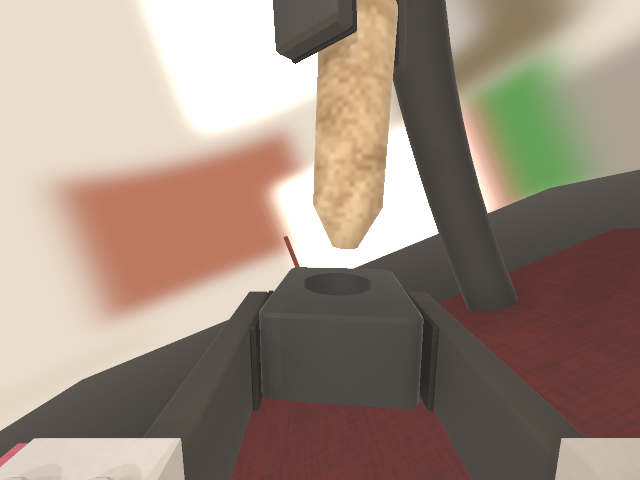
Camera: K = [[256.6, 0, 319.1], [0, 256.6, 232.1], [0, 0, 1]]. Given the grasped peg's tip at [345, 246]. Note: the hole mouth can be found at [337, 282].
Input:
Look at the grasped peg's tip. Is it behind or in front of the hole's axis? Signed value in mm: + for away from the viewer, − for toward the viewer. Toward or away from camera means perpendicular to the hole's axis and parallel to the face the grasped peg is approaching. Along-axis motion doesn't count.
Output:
3.0
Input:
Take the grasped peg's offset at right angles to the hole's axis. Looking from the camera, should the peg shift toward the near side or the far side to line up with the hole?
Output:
Near side
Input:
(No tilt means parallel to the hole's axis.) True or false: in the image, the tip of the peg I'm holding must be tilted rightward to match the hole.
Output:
True
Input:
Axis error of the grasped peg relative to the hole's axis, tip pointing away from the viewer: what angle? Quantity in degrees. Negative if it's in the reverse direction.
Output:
1.7
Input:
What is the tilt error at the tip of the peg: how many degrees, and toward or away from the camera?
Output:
1.7° away from the camera
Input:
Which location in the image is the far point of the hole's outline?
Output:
[337, 273]
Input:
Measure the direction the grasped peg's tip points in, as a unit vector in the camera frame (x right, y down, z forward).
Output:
[-0.04, 0.99, 0.16]
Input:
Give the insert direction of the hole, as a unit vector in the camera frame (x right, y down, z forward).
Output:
[0.00, 0.99, 0.13]
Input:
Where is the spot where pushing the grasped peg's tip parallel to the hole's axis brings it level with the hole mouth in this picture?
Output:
[344, 280]
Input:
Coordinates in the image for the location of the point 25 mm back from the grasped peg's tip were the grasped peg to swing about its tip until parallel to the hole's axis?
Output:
[346, 171]
